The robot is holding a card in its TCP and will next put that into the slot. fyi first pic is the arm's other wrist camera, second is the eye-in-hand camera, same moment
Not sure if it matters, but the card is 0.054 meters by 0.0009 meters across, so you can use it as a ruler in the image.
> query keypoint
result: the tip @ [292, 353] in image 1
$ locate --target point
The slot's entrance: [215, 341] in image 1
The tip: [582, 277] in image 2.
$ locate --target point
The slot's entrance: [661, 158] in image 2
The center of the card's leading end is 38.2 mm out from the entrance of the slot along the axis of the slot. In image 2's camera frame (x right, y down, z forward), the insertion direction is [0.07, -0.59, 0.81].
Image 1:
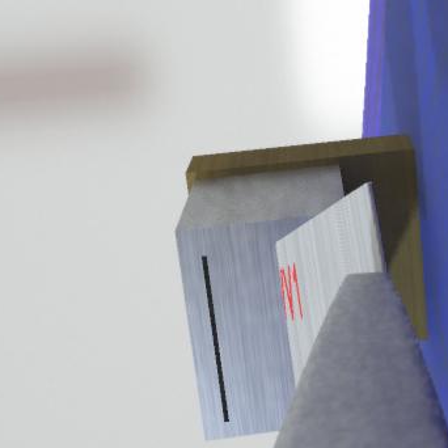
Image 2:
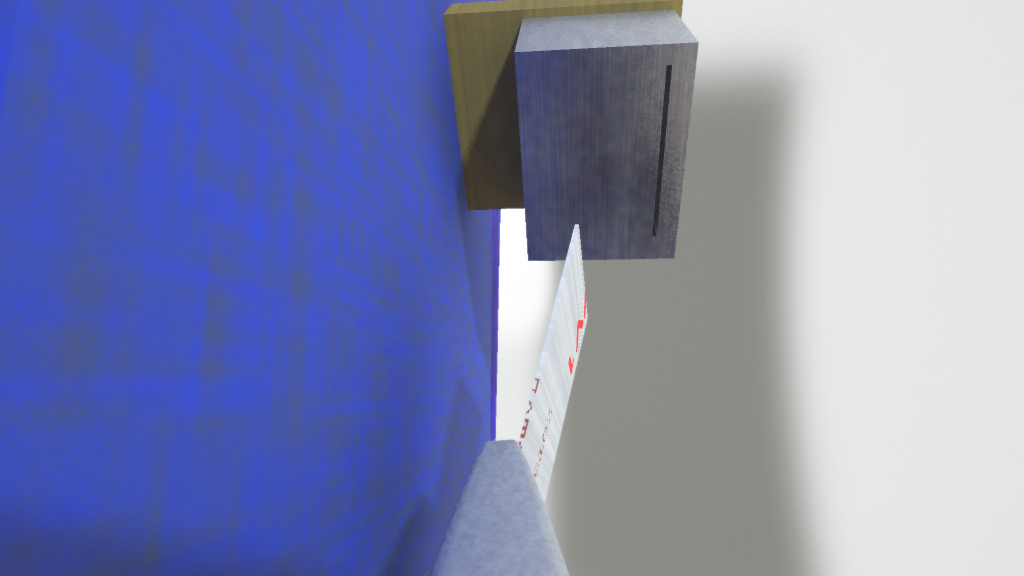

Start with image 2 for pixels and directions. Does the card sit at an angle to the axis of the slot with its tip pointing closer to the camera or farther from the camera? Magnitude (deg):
closer, 26°

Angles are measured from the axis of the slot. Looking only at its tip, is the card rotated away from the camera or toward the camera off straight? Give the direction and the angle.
Toward the camera, 26°

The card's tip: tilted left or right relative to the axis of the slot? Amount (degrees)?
right, 19°

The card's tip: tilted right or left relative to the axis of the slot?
right

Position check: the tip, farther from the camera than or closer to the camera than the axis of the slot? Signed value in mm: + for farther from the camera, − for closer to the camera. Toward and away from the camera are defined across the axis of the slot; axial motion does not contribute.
11.2

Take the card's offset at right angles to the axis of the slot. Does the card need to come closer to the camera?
Yes.
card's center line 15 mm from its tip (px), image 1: [304, 355]
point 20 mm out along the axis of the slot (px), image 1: [207, 381]
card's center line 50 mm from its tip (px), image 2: [537, 464]
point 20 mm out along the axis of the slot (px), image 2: [671, 189]
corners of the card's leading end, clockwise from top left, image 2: [575, 227], [579, 227], [587, 315], [584, 314]
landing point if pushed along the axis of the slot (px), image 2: [579, 209]
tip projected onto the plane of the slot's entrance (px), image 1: [293, 280]
